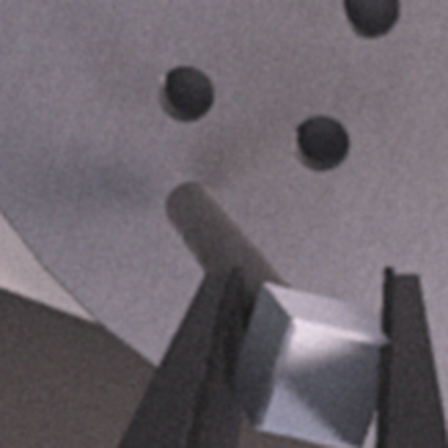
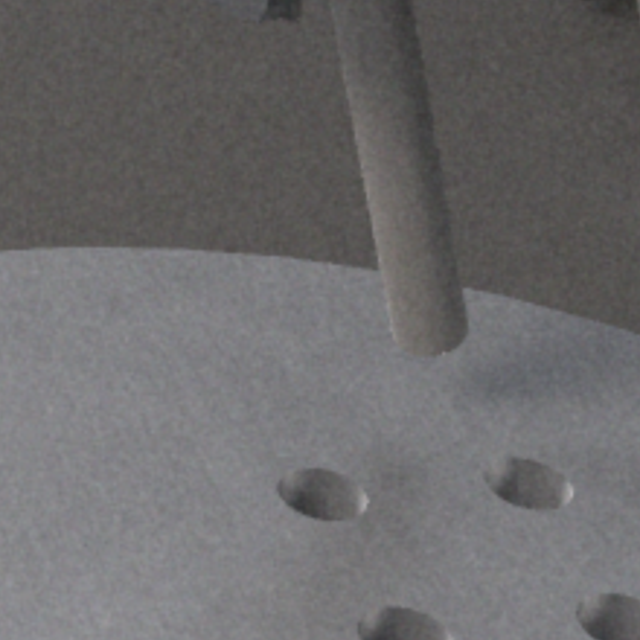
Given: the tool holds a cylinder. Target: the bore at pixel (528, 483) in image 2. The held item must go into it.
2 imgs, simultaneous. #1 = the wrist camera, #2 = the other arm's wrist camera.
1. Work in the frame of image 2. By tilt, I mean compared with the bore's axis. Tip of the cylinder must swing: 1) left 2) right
1
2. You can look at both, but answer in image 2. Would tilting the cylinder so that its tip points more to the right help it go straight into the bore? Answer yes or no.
no
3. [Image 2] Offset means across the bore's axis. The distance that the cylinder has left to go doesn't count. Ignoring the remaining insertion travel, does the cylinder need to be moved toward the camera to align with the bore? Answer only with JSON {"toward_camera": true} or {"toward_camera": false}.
{"toward_camera": true}
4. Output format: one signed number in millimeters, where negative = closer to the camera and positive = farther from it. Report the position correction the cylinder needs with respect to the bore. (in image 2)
-7.3
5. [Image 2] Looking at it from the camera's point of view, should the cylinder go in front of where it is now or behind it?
front
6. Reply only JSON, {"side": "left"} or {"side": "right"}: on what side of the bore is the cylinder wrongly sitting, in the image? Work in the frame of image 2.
{"side": "left"}
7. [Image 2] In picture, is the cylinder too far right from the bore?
No
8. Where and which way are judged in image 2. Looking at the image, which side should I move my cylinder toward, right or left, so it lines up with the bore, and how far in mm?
Right, 10.3 mm
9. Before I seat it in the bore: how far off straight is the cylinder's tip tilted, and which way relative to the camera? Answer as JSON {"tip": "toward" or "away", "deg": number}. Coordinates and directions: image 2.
{"tip": "away", "deg": 15}
